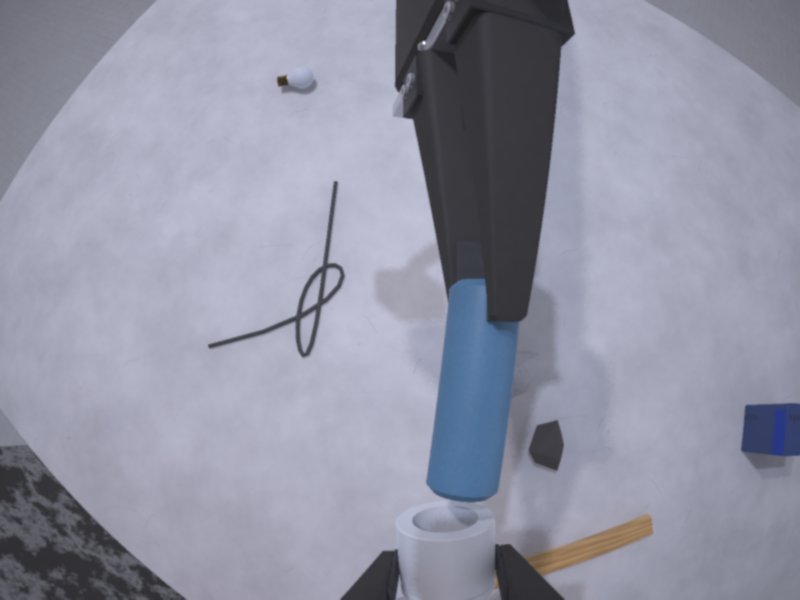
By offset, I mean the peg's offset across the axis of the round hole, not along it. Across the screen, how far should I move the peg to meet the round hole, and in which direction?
4.6 mm to the left
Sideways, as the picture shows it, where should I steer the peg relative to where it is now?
Further left
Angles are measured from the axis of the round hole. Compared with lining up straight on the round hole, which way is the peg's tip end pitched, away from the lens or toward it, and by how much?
Toward the lens, 5°
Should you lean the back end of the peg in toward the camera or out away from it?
toward
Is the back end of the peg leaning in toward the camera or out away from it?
away
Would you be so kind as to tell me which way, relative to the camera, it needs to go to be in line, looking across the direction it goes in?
Away from the camera
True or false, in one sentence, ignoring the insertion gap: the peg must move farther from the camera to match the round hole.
True, it must move farther from the camera.
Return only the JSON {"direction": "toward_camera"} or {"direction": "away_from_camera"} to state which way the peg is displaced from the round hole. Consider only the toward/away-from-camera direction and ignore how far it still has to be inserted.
{"direction": "toward_camera"}
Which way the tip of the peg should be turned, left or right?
It should be turned to the right.
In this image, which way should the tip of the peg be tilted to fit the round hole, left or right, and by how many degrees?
Right, 10 degrees
